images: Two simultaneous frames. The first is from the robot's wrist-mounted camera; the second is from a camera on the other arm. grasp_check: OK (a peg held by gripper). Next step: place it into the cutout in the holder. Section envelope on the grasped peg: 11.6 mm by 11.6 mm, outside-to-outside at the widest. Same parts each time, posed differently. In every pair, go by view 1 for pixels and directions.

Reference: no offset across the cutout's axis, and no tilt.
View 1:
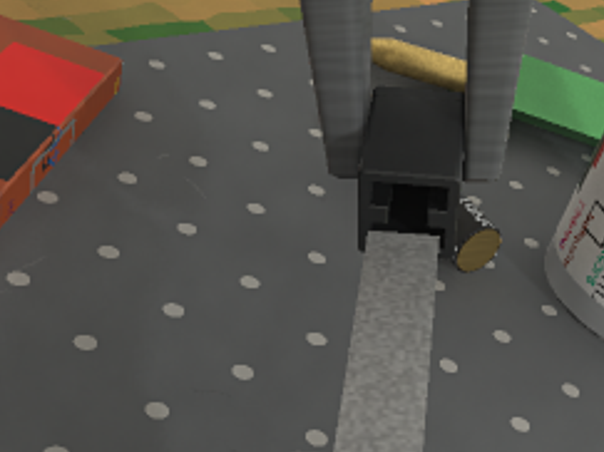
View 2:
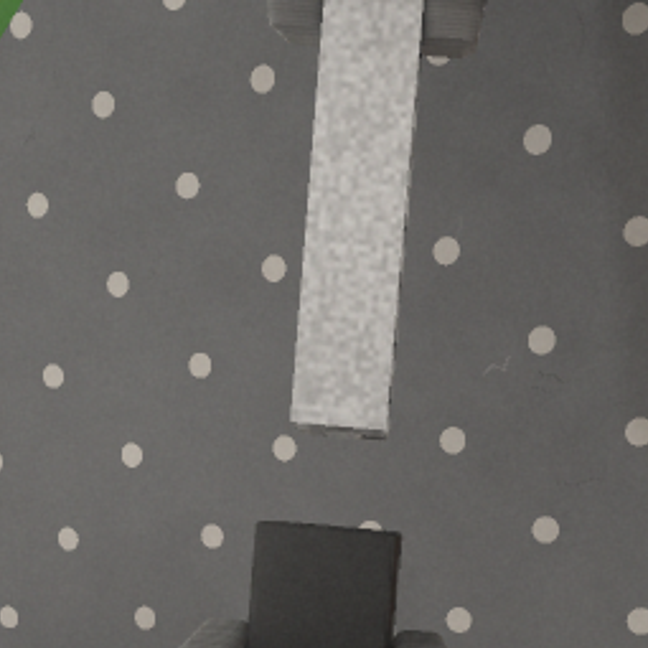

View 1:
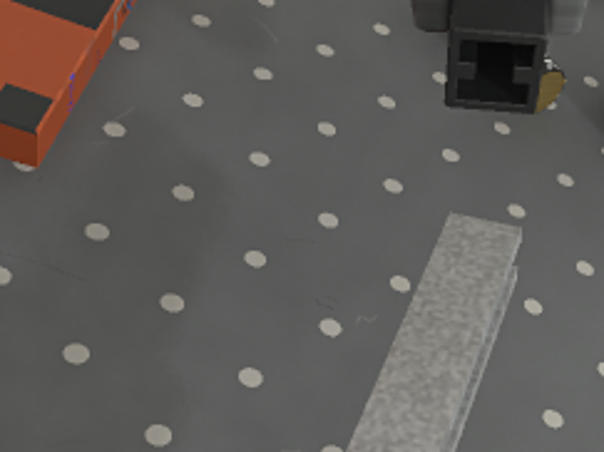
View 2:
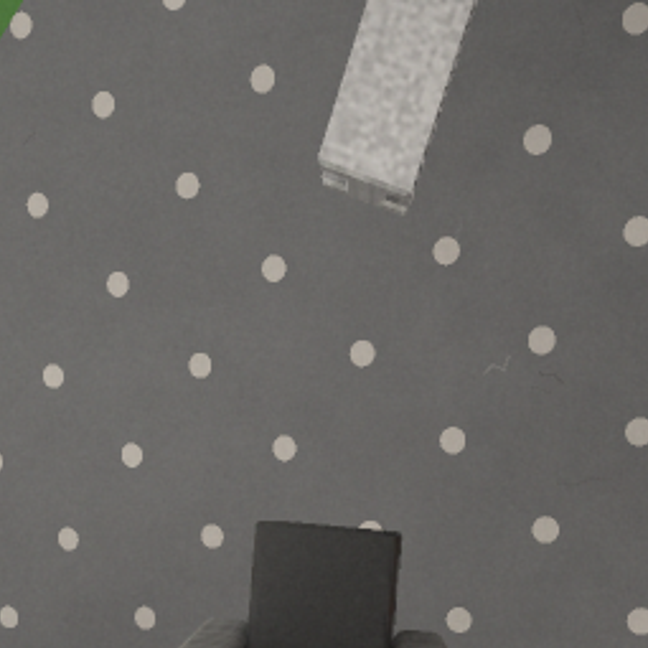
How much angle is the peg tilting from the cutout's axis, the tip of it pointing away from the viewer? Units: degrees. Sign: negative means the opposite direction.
4
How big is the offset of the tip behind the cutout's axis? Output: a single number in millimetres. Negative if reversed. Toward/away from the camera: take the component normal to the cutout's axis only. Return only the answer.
0
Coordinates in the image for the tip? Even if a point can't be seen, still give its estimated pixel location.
[485, 244]
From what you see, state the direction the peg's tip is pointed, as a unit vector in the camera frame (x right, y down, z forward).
[0.30, -0.78, 0.55]

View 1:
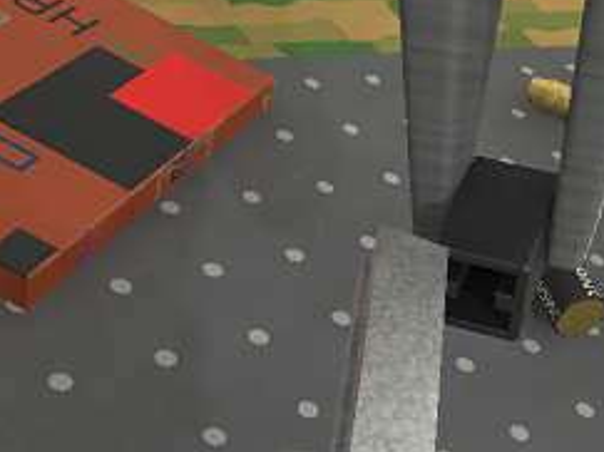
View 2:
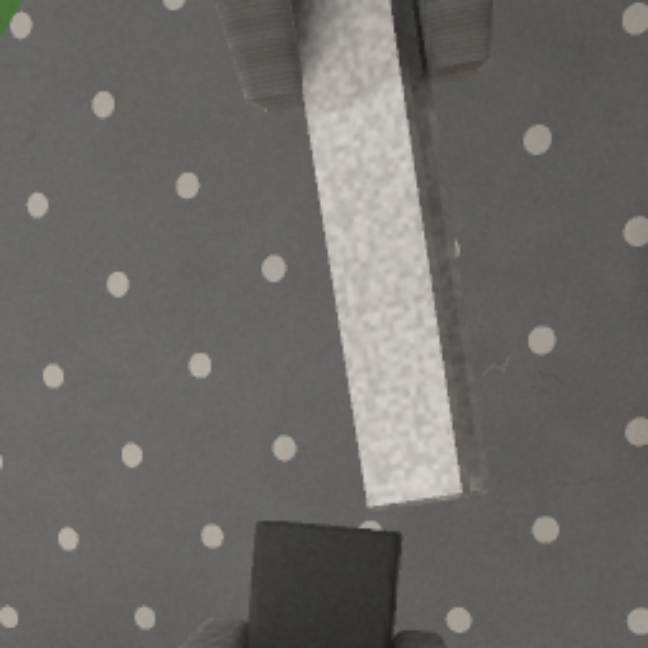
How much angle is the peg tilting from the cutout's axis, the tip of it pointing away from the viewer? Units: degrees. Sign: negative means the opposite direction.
5
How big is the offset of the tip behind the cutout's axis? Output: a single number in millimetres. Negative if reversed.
-4
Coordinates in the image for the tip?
[402, 259]
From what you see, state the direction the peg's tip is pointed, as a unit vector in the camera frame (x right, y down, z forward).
[0.05, -0.75, 0.66]
